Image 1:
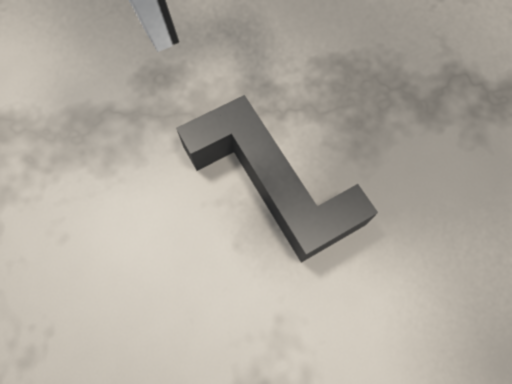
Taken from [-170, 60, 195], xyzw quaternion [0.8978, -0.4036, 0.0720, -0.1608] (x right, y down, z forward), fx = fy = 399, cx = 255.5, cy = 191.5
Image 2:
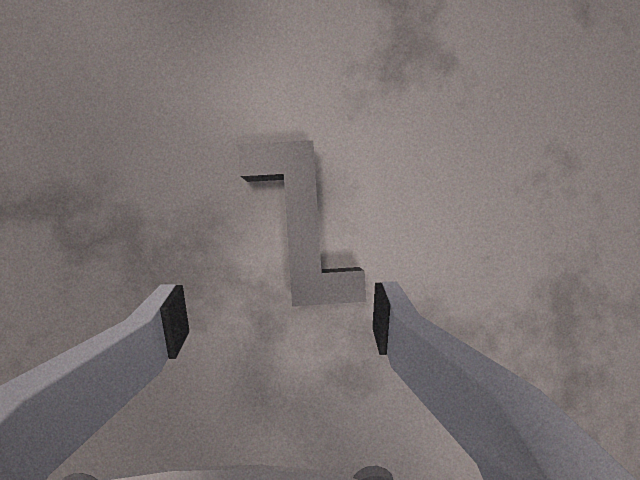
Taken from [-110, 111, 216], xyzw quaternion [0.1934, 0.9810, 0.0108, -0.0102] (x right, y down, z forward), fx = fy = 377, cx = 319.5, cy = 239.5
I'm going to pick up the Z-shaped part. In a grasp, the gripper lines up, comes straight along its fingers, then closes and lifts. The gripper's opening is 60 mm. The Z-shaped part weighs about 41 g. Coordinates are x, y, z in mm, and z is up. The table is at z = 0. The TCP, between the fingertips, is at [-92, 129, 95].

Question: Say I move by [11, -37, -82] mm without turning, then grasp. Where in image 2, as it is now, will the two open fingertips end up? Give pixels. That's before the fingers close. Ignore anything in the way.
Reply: [190, 222] and [302, 221]

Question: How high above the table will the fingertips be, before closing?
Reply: 12 mm

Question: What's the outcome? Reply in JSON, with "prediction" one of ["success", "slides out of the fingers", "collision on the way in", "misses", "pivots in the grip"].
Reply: {"prediction": "collision on the way in"}

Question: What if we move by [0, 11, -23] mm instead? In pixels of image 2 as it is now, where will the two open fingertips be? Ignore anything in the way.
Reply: [217, 322] and [373, 319]

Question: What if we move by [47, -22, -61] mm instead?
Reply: [119, 278] and [245, 277]

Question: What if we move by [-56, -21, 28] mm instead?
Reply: [327, 166] and [566, 164]

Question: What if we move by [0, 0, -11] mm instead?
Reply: [197, 302] and [368, 299]

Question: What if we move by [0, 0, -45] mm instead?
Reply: [220, 288] and [356, 286]

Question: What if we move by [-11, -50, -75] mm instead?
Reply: [216, 181] and [333, 181]

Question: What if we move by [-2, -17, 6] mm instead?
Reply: [164, 257] and [360, 254]
